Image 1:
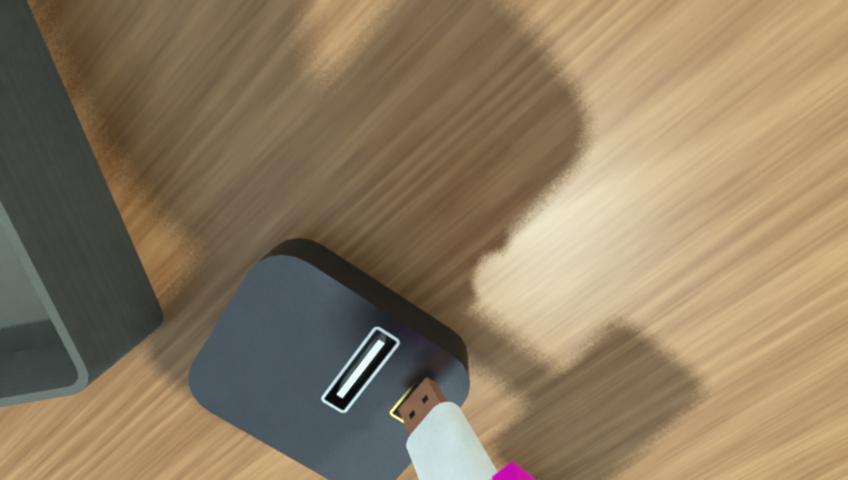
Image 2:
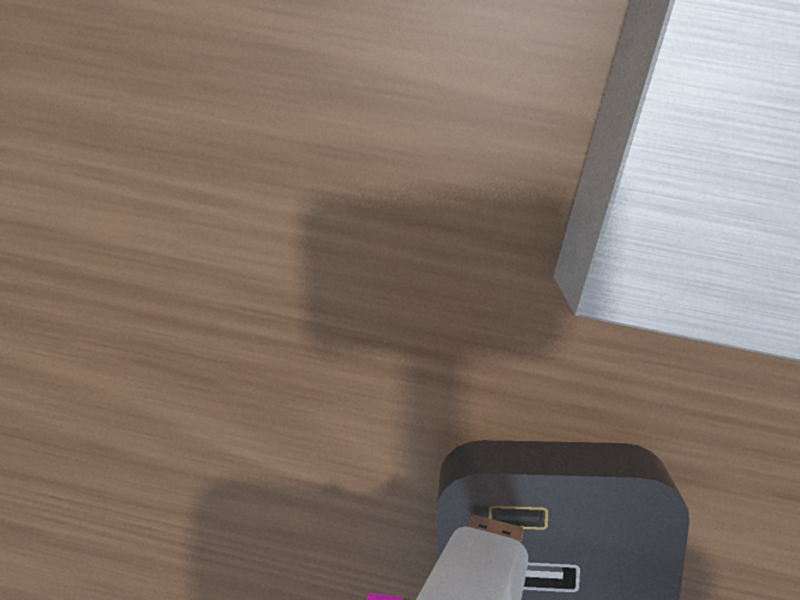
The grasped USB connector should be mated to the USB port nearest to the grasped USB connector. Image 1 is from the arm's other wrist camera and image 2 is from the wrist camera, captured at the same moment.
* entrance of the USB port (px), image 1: [411, 402]
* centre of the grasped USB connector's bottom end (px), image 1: [417, 396]
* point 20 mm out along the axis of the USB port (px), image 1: [404, 456]
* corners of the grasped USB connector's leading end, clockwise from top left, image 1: [426, 376], [437, 383], [409, 415], [397, 409]
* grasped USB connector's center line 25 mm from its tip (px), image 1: [452, 467]
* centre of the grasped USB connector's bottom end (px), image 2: [496, 529]
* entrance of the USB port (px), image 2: [518, 517]
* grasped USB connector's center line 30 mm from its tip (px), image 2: [473, 592]
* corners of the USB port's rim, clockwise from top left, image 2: [491, 507], [545, 509], [544, 527], [491, 525]
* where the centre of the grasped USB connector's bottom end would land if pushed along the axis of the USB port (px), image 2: [496, 520]
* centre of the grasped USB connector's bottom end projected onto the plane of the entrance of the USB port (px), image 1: [418, 388]
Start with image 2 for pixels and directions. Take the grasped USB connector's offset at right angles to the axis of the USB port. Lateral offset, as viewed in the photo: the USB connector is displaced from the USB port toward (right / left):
Left
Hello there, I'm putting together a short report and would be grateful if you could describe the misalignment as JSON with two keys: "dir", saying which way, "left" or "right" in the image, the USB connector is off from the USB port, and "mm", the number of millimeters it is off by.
{"dir": "left", "mm": 5.3}
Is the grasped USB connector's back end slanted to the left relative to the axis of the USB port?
yes
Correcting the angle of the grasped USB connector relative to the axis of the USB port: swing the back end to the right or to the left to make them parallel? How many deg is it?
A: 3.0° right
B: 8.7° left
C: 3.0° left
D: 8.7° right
D
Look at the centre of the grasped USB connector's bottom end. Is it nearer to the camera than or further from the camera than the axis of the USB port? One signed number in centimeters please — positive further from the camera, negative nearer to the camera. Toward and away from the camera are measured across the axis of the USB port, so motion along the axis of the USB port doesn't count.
0.05
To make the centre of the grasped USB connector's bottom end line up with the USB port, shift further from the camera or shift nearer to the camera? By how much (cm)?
nearer, 0.05 cm
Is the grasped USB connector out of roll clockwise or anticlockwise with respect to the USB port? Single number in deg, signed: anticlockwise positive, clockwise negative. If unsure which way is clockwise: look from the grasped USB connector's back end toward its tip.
-7.1
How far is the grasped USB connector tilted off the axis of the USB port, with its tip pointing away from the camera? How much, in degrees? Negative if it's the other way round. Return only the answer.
20.3
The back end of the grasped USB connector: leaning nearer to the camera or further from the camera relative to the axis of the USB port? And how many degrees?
nearer, 20.3°
